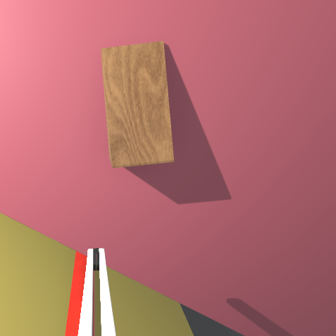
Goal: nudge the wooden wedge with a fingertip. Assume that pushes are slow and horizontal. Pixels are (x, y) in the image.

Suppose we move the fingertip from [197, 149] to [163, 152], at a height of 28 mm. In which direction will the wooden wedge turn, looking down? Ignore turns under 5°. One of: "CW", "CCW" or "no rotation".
CW
